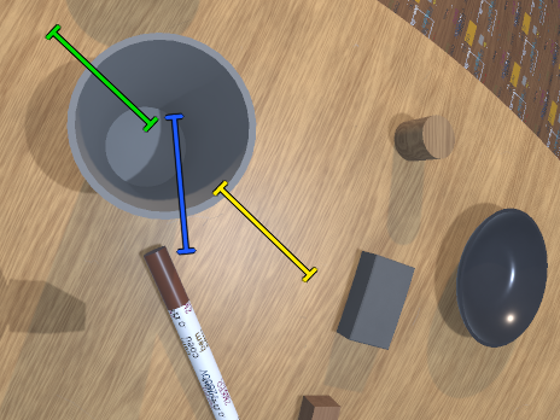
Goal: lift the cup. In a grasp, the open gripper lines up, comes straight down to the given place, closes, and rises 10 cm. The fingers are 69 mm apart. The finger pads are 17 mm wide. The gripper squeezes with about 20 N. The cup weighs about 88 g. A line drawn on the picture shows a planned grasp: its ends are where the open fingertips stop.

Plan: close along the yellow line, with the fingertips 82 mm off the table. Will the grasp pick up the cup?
No
